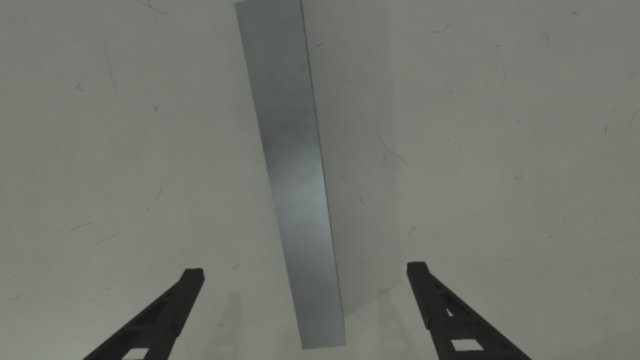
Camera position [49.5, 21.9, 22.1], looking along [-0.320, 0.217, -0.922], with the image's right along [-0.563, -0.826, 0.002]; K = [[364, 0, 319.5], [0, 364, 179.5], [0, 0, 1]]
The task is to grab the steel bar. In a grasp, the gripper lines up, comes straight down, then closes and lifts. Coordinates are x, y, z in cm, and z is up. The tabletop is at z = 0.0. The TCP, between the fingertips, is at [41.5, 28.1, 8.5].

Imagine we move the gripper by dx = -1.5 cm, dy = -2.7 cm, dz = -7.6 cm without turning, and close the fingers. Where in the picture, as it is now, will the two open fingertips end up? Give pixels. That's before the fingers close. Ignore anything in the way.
[286, 196] and [429, 191]

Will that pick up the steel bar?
No.

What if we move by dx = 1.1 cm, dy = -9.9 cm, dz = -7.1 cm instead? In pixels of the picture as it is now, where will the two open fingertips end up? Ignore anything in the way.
[361, 99] and [524, 93]

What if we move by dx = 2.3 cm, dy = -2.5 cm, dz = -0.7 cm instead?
[218, 201] and [428, 194]

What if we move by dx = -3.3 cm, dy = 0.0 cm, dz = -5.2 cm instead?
[265, 258] and [414, 253]

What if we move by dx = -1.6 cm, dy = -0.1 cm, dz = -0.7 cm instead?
[232, 286] and [422, 280]

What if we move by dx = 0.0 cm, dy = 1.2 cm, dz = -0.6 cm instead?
[188, 277] and [381, 272]

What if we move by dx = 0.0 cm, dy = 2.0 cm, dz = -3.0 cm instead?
[193, 255] and [361, 250]

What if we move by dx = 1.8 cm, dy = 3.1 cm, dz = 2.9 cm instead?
[89, 326] and [328, 319]
